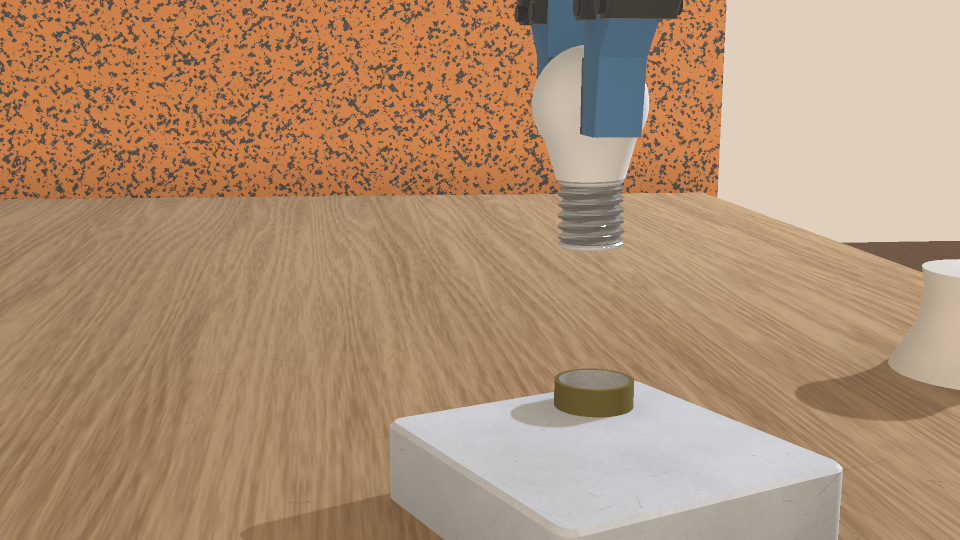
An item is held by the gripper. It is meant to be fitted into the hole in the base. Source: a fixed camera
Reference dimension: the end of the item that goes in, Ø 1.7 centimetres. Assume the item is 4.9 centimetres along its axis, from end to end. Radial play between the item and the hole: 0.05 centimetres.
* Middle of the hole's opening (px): x=594, y=379
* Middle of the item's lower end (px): x=591, y=246
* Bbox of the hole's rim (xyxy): [559, 369, 629, 389]
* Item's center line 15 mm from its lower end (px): x=590, y=186
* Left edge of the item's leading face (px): x=560, y=246
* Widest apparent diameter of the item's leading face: 62 px
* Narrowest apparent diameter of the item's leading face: 11 px
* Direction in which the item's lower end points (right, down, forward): [0.02, 0.98, 0.19]
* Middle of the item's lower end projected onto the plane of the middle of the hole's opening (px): x=587, y=379

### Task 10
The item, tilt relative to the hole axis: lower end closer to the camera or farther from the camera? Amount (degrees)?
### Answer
1° farther

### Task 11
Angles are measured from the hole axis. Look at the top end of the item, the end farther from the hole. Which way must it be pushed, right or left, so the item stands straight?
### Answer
Right

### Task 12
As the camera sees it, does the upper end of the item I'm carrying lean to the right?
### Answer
No
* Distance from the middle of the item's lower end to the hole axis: 2 mm
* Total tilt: 2°
